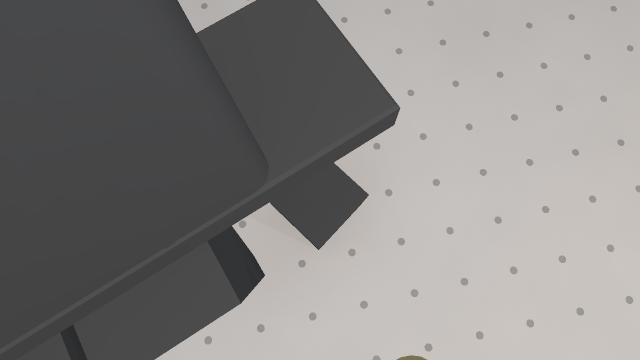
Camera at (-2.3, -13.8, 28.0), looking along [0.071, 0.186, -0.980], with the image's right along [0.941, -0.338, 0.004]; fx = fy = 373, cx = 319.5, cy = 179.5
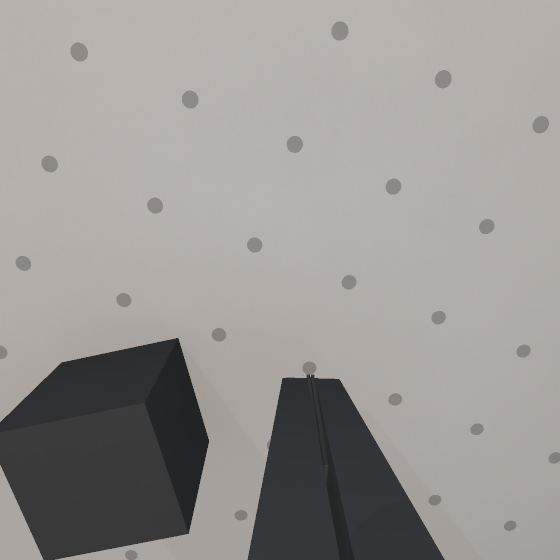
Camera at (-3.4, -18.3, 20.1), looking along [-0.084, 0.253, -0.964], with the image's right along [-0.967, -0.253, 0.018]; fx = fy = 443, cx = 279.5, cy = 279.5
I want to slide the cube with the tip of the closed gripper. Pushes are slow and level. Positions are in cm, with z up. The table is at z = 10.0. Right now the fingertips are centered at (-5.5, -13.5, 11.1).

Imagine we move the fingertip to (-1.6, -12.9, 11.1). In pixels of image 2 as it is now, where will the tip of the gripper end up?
(133, 378)

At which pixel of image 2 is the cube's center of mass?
(118, 438)

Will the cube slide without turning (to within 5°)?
No.

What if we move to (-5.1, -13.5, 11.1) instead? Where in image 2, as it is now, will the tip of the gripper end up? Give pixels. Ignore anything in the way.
(291, 389)
